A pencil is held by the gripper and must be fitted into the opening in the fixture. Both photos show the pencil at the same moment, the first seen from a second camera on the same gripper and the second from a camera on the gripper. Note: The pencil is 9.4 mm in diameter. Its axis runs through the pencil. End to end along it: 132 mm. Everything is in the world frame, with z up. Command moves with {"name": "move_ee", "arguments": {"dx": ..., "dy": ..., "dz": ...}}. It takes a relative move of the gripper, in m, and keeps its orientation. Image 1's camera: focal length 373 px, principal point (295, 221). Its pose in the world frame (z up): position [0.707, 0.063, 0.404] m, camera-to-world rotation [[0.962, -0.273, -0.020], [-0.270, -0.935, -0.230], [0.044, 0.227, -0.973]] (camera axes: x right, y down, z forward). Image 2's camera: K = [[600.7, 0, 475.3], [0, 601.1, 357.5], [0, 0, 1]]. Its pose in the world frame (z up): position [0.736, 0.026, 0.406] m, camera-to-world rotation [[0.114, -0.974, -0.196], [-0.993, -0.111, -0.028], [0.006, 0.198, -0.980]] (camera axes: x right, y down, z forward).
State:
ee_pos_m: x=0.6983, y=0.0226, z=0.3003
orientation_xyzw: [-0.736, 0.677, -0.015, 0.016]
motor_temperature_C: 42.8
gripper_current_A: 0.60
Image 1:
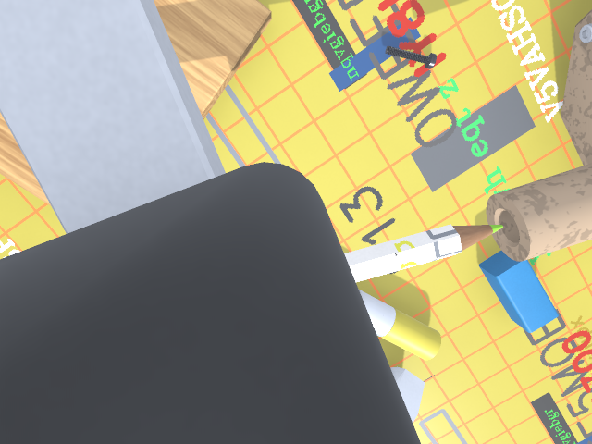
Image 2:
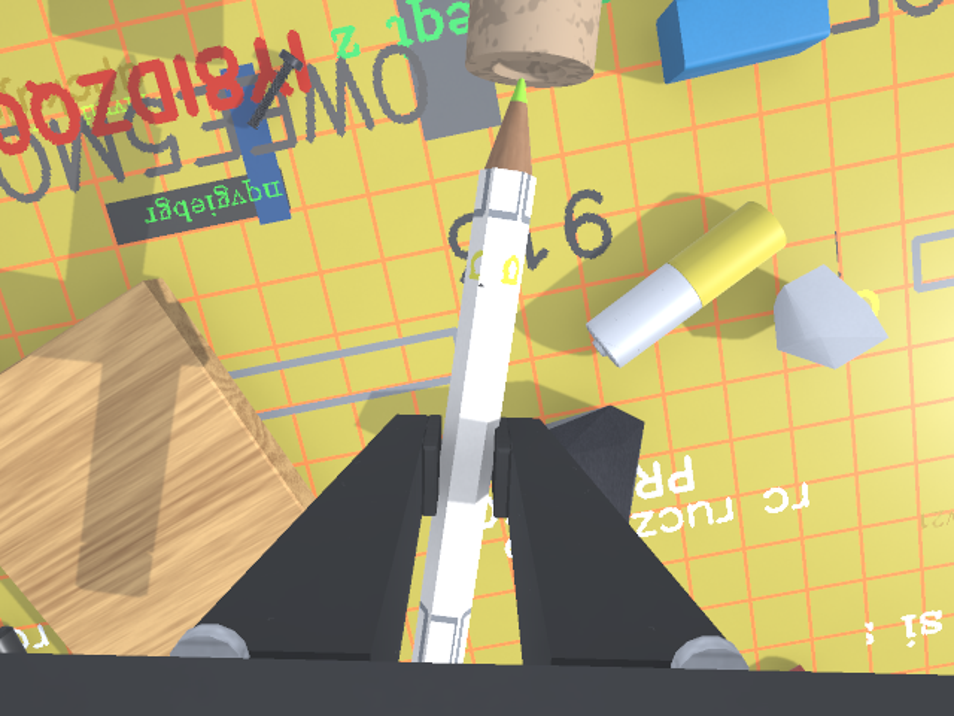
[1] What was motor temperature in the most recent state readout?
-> 42.8 C

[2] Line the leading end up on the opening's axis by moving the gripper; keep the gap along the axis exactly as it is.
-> {"name": "move_ee", "arguments": {"dx": 0.0000, "dy": -0.0010, "dz": -0.0004}}
